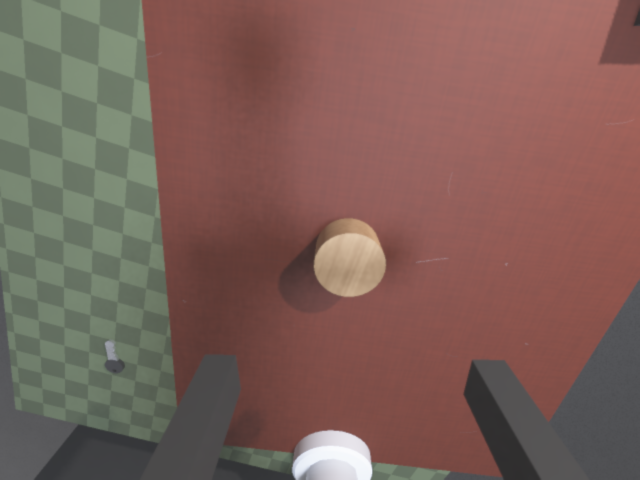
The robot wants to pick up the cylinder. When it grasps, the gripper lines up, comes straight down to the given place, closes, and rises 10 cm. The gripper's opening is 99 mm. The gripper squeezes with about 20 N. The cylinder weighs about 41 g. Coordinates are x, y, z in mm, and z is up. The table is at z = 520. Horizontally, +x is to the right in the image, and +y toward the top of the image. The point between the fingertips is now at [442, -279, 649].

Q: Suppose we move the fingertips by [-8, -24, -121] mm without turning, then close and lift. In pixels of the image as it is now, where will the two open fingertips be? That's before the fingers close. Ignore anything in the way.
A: [272, 279] and [390, 280]

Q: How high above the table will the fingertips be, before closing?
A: 8 mm

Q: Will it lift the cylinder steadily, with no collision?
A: No

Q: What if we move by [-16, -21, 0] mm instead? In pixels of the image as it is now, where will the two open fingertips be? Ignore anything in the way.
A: [210, 405] and [423, 410]

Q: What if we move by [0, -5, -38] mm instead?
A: [258, 323] and [436, 326]

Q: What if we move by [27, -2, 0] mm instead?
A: [300, 376] and [530, 381]

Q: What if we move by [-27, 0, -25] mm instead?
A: [200, 332] and [391, 335]
